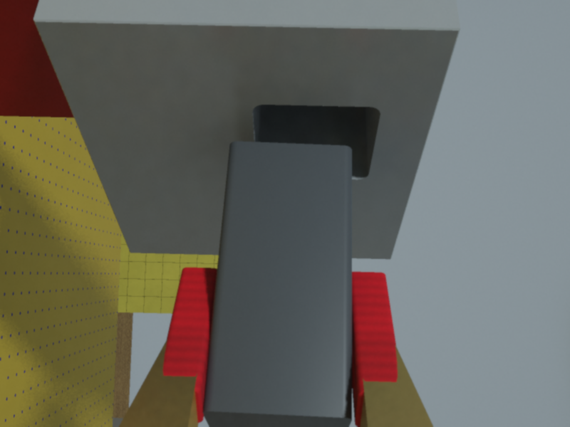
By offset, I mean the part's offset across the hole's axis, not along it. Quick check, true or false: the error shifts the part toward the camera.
False

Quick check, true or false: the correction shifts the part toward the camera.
True

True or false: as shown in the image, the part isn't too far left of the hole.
False

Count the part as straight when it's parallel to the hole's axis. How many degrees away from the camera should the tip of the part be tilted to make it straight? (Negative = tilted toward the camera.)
3°

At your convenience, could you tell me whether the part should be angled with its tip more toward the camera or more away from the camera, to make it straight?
Away
